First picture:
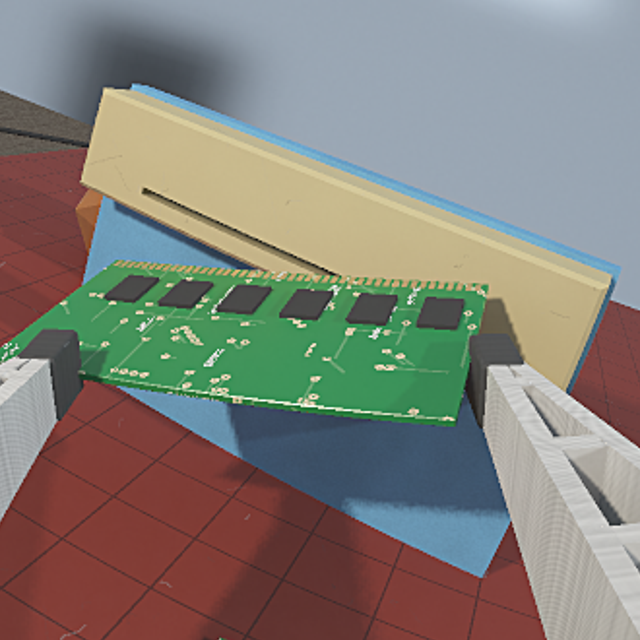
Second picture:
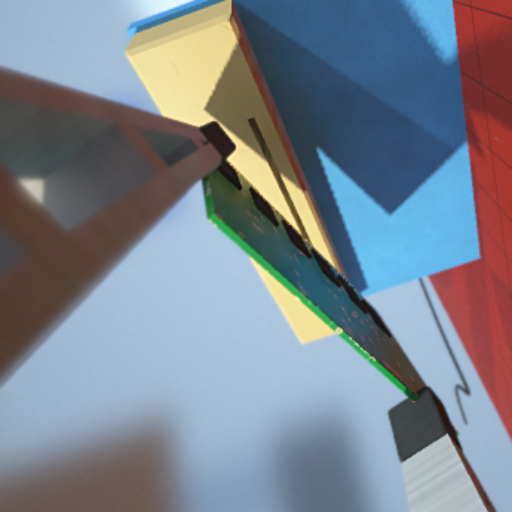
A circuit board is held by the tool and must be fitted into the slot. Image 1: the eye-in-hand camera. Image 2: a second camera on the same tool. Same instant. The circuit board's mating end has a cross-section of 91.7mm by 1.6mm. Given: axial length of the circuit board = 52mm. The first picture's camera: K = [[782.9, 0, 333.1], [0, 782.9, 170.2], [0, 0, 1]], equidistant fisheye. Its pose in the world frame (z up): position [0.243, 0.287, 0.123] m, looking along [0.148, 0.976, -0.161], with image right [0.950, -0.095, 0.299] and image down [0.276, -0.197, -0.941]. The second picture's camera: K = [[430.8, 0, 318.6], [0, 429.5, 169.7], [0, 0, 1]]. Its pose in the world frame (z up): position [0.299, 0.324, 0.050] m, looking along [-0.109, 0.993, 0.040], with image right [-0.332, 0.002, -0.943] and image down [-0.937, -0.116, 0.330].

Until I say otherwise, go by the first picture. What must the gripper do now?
Tilt the circuit board's back end 16° up in the image, pivoting on its leading end. Roll it 17° clockwise, as seen from its back end. Move the circuit board 5 mm up in the image and 6 mm farther from the camera. Then push it straight in.
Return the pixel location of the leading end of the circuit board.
(287, 275)
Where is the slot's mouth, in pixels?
(284, 255)
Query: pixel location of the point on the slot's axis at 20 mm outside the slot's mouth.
(244, 266)
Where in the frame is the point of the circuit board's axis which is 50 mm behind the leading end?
(196, 388)
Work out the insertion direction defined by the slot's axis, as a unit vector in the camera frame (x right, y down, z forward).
[0.39, -0.03, 0.92]
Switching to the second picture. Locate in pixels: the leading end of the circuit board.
(299, 235)
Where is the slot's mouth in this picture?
(300, 226)
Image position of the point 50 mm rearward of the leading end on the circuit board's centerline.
(358, 345)
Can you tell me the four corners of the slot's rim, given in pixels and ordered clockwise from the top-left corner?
(249, 124), (256, 122), (336, 297), (332, 299)
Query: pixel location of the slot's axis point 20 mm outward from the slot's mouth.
(309, 268)
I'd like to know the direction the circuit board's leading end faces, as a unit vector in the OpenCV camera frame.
[-0.30, -0.34, 0.89]
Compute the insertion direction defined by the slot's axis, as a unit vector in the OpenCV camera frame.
[-0.16, -0.57, 0.81]
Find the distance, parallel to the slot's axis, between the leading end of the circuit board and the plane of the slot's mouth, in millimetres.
12 mm
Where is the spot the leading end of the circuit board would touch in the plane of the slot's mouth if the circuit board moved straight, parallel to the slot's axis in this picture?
(294, 211)
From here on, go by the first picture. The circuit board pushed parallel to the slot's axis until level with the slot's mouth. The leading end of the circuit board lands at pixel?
(309, 268)
